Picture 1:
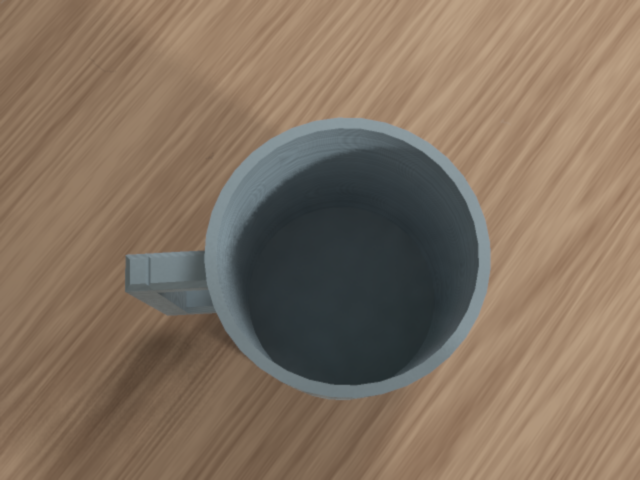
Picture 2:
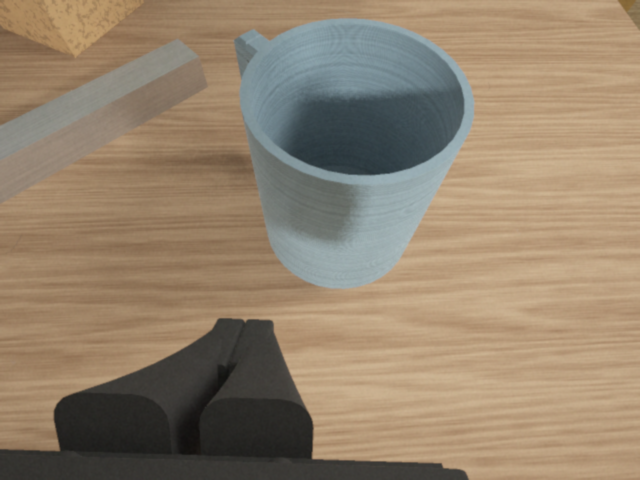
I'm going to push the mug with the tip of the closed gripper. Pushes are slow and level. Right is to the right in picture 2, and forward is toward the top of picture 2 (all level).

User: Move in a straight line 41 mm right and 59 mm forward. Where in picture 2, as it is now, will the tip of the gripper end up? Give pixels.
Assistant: (362, 187)

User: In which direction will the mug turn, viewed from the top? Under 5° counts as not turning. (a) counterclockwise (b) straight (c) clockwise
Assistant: a

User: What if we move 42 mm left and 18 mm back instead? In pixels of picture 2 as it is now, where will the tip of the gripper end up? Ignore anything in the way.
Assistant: (99, 394)

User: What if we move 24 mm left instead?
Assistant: (170, 334)

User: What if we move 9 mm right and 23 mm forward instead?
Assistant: (276, 268)

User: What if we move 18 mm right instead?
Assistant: (300, 335)

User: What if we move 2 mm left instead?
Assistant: (238, 335)
